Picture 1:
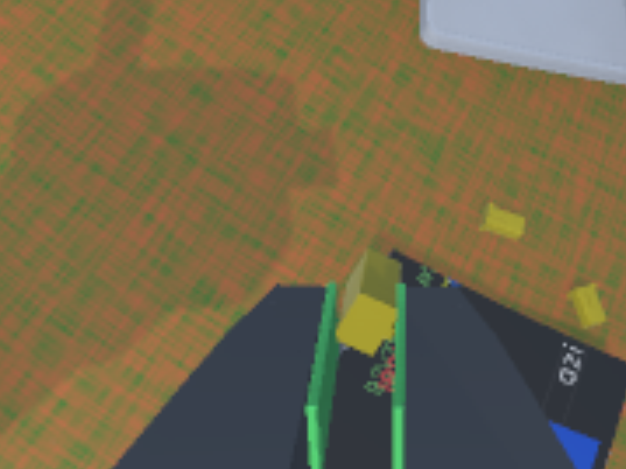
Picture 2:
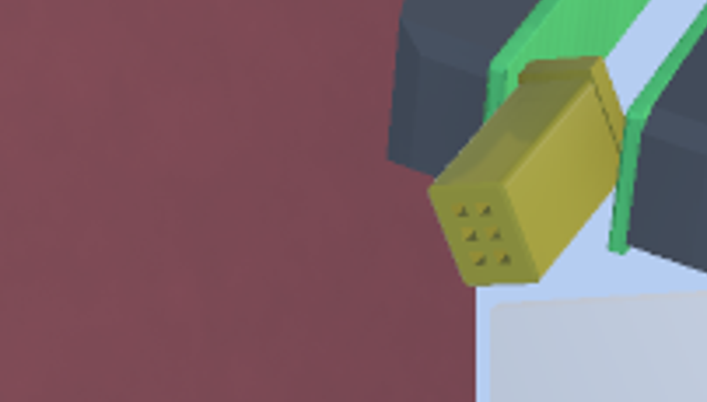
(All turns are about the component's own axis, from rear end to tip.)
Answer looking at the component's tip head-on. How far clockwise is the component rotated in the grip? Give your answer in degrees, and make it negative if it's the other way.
-27
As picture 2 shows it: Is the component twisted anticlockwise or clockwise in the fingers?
Anticlockwise
